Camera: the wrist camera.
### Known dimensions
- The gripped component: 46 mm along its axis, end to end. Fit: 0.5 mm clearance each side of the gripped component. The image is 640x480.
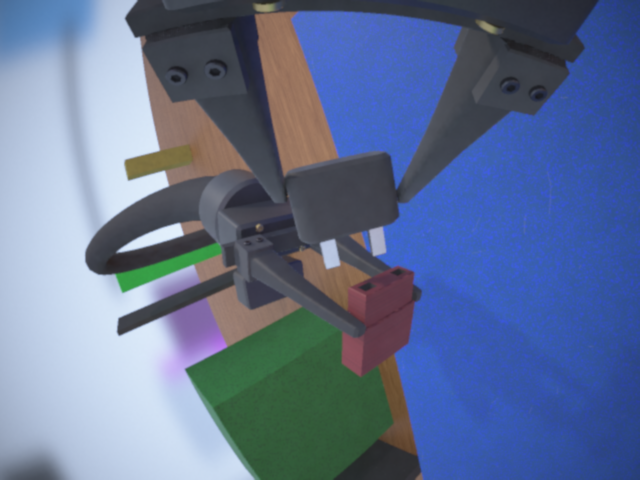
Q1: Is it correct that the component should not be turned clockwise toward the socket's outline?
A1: Yes
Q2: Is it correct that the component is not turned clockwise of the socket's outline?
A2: No
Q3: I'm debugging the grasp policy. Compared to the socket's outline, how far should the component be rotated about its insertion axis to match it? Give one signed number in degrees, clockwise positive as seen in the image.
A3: -30°
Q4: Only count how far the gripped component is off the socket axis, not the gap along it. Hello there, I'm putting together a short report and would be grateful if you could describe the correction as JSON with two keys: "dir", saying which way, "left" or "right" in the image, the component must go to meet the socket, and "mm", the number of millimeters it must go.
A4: {"dir": "right", "mm": 13.1}
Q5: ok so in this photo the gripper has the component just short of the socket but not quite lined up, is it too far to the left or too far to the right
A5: too far to the left
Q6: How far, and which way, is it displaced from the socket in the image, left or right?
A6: 13.1 mm left
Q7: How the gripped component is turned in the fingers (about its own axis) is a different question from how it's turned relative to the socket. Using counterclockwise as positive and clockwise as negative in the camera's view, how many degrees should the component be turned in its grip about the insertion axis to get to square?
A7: -9°
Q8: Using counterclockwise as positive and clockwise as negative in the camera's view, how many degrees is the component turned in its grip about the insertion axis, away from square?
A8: +9°
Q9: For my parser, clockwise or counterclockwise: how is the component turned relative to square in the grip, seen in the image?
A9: counterclockwise
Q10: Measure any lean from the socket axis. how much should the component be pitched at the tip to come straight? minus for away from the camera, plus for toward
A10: +4°
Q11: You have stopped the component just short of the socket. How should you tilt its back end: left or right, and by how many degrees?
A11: Right, 10°
